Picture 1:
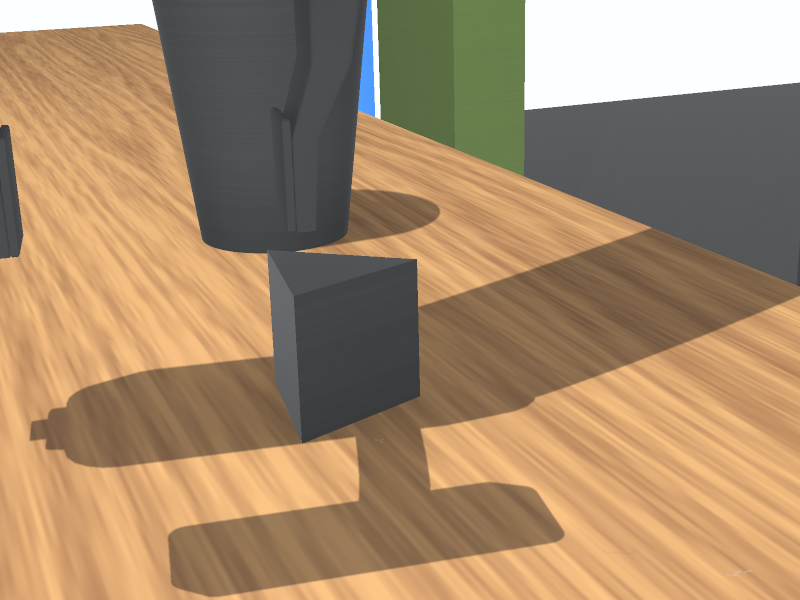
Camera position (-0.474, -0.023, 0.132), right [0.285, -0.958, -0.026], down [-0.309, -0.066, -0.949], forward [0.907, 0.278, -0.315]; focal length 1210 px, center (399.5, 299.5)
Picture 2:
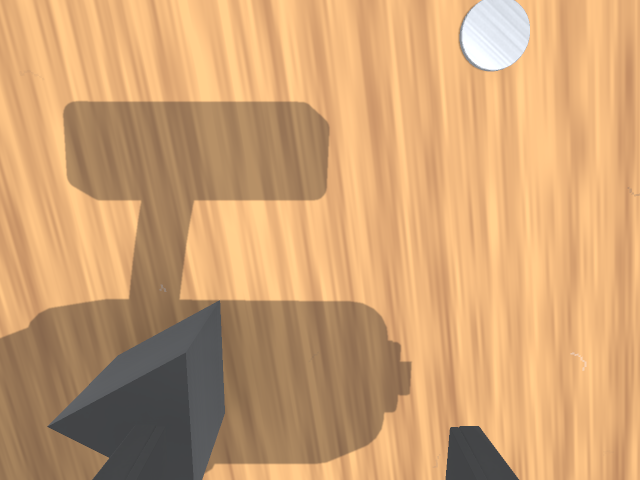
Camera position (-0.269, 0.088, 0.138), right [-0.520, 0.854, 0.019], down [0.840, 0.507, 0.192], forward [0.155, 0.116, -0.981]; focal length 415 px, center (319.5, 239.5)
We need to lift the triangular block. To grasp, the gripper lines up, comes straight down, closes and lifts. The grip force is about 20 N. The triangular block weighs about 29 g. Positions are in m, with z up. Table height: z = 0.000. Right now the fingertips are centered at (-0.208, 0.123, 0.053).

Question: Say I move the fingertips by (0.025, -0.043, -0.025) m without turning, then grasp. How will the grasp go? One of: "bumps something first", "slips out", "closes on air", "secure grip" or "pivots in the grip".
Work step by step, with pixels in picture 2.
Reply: Open fingertips: (23, 401) and (249, 402)
Their height above the table: 0.028 m
Way in: clear.
The fingers overlap it by 0.012 m from their tips.
Width at the pads: 0.036 m
Once gripped, the pads press on it head-on.
Weight: about 29 g
Center of mass: (168, 387), 0.004 m horizontally from the middle of where it's gripped
The pads can hold that.
Answer: secure grip
